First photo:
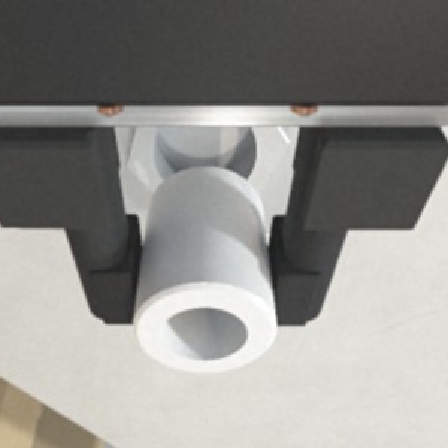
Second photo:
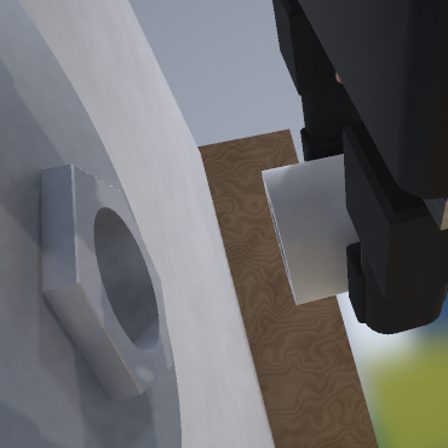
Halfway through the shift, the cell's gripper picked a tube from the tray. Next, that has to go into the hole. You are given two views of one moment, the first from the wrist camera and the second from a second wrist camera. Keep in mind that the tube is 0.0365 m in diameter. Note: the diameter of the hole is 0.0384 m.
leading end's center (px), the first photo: (205, 219)
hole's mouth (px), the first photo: (205, 156)
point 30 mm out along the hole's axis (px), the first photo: (204, 206)
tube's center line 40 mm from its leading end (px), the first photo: (204, 317)
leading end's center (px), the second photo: (279, 239)
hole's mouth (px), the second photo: (130, 280)
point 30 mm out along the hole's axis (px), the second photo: (245, 253)
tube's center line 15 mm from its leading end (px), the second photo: (332, 227)
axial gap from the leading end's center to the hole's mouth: 39.5 mm
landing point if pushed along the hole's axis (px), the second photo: (127, 275)
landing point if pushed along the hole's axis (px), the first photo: (205, 150)
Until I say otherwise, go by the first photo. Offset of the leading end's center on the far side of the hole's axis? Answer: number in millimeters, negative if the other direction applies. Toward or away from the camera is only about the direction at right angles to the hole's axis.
-2.0
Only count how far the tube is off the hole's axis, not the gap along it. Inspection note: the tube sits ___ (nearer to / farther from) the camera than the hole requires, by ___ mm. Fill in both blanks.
Nearer to, 2.0 mm
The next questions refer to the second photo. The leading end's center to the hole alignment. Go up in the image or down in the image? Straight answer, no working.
down
